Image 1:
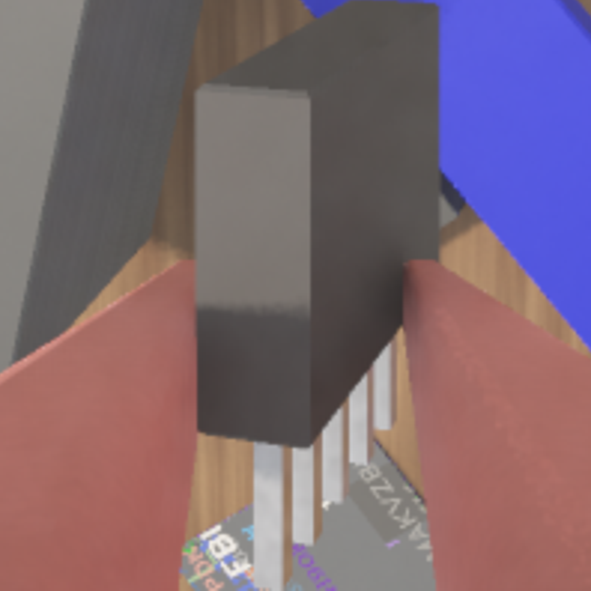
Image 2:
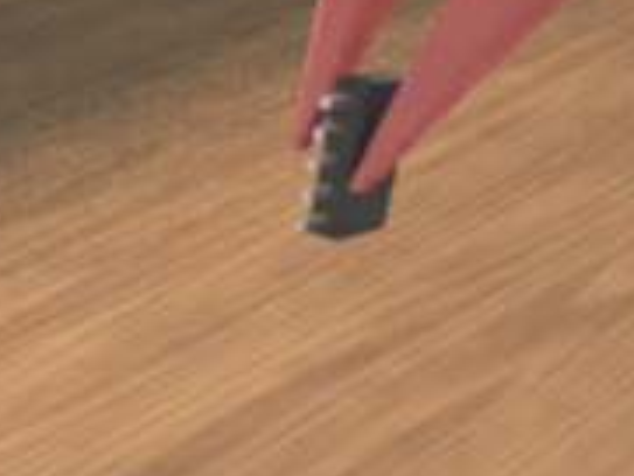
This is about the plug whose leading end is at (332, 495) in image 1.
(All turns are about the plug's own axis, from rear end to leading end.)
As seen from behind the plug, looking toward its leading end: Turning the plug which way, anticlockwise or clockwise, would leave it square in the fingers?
anticlockwise

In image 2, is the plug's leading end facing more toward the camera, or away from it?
toward

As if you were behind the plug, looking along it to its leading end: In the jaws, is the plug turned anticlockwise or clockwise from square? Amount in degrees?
clockwise, 18°

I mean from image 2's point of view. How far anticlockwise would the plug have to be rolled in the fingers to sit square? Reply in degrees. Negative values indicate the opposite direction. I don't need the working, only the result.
-18

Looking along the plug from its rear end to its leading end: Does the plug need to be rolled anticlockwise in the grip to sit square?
yes
